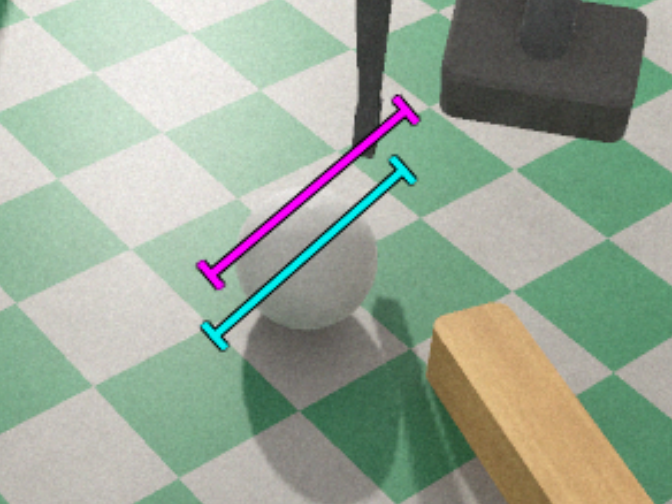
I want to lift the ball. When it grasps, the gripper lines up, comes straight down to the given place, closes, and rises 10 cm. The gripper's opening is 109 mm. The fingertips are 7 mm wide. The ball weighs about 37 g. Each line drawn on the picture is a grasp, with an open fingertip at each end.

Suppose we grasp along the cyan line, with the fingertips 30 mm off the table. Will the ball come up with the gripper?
Yes.
